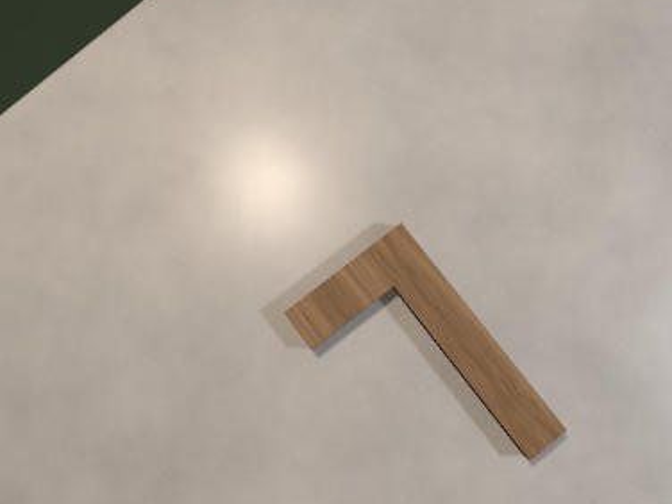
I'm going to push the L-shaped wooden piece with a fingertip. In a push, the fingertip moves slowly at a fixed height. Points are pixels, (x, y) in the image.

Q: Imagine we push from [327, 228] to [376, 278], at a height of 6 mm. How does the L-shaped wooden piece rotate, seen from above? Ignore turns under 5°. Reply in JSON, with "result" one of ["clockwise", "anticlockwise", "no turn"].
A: {"result": "no turn"}
